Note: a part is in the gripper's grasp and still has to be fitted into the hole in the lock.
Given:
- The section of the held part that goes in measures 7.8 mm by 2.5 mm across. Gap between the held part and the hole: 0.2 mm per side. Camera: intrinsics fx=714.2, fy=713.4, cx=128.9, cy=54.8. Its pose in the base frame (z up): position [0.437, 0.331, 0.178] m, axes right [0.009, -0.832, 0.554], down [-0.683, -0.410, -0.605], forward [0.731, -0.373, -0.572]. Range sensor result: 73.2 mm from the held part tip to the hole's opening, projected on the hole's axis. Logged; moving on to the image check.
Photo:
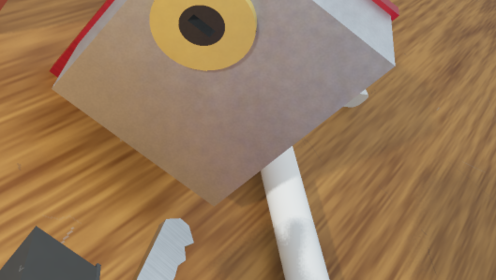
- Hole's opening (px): (201, 25)
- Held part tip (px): (181, 224)
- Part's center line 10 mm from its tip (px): (166, 257)
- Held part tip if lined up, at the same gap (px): (141, 200)
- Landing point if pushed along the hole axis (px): (229, 44)
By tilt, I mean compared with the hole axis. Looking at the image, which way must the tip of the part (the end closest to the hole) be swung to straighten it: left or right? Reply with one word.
left
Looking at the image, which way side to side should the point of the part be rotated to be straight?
Left
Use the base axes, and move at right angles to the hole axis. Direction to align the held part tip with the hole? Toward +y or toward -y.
+y
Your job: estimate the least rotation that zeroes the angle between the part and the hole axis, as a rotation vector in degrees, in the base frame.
[0, 0, 7]
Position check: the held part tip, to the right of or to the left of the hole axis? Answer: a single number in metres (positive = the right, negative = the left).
0.009
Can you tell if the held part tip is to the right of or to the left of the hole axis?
Right
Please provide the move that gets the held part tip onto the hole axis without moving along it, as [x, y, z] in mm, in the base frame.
[2.9, 9.5, -0.8]
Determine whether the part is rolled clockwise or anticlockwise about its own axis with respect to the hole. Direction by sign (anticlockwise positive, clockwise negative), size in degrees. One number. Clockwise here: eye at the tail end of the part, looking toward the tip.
0
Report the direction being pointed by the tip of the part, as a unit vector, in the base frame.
[0.91, -0.41, 0.00]
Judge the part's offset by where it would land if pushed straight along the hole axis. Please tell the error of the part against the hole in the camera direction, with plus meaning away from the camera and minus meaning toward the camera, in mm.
+3 mm
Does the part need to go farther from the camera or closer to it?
Closer to the camera, by 3 mm.
